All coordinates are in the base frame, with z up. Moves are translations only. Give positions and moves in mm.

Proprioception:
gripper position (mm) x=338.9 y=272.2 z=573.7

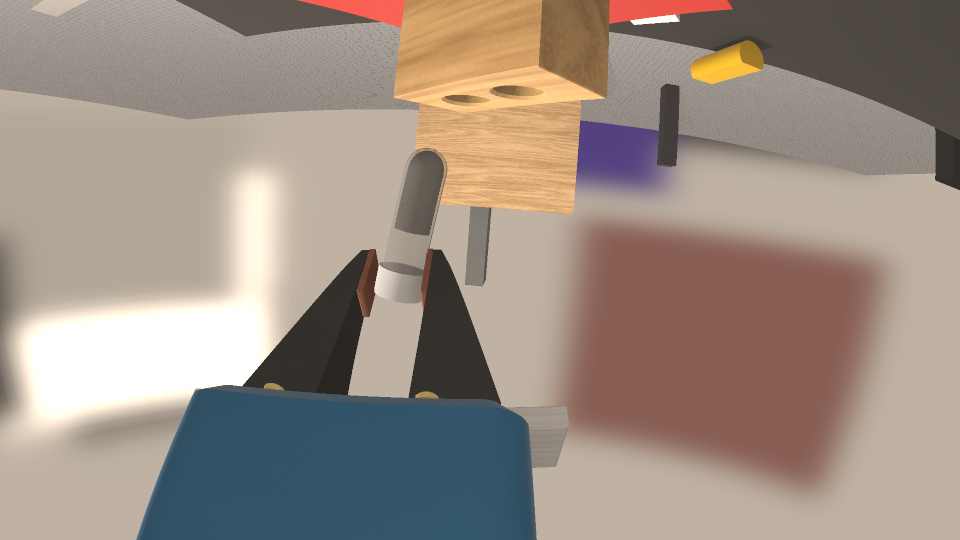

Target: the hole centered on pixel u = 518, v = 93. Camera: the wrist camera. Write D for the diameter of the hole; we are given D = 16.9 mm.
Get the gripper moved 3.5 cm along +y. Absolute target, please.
x=338.9 y=307.2 z=573.7
